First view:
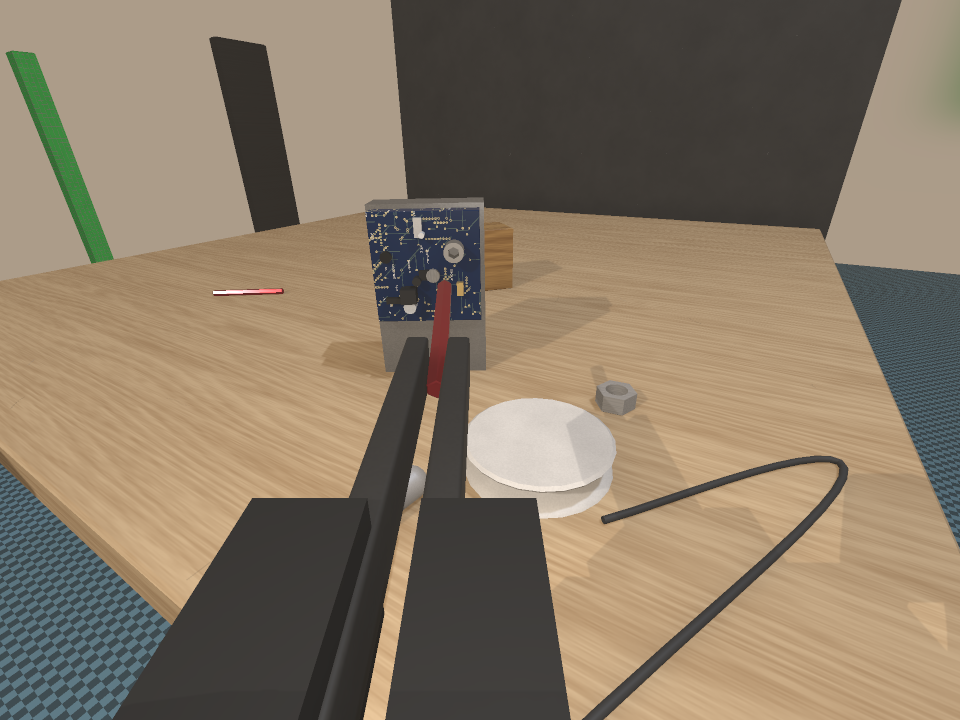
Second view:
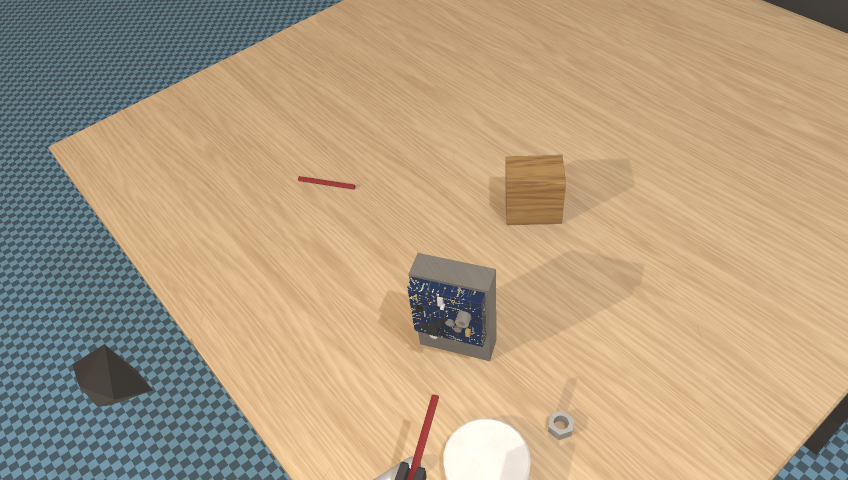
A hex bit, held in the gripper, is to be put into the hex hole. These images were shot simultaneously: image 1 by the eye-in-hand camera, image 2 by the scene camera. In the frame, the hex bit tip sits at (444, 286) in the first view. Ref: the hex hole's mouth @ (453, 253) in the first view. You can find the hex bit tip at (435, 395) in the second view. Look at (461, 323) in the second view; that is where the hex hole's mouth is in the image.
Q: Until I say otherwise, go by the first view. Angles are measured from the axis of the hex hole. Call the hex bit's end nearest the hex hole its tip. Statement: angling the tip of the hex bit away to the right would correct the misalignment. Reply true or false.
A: true
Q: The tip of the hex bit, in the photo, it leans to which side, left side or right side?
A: left
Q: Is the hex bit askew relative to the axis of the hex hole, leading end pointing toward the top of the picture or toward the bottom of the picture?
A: Up
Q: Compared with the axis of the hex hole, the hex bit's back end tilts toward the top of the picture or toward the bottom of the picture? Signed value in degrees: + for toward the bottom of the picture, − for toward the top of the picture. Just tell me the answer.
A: 7
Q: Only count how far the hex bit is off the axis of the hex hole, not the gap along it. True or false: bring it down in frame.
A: True
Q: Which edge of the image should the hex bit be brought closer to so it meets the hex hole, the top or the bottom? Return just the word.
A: bottom
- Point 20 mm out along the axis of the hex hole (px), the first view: (451, 262)
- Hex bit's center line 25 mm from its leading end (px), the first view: (442, 315)
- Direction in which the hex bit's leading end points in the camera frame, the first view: [-0.04, -0.54, 0.84]
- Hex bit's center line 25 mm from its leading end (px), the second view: (426, 427)
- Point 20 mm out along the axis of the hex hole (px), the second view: (454, 344)
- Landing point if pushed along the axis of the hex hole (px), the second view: (461, 322)
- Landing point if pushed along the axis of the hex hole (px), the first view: (453, 249)
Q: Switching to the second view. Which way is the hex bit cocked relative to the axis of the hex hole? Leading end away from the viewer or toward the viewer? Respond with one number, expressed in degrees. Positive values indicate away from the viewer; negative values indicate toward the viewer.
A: -6
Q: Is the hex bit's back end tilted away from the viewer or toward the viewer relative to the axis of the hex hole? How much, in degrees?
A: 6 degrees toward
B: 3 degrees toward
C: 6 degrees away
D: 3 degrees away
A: C
